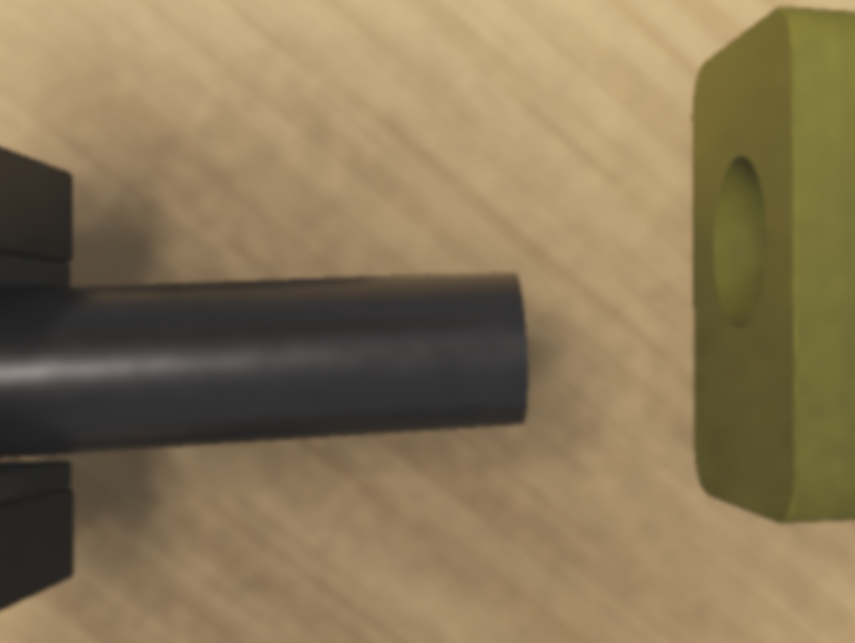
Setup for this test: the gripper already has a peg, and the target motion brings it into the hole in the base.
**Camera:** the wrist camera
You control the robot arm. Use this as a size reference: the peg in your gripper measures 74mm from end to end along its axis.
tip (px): (518, 347)
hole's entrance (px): (738, 242)
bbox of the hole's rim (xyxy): [713, 155, 766, 327]
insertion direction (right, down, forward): [0.96, 0.00, 0.27]
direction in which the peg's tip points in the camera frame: [0.97, -0.05, 0.25]
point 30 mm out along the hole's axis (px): (460, 238)
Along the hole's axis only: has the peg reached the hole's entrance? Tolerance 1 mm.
no
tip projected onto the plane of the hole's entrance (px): (760, 346)
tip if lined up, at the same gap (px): (507, 238)
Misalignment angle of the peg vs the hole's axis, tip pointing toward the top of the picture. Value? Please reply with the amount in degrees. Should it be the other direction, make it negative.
2.5
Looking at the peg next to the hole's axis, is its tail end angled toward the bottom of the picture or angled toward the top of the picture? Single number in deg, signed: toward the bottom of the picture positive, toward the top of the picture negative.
2.5
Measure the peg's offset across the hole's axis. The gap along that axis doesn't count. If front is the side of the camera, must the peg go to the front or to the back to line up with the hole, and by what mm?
To the back, 7.8 mm.
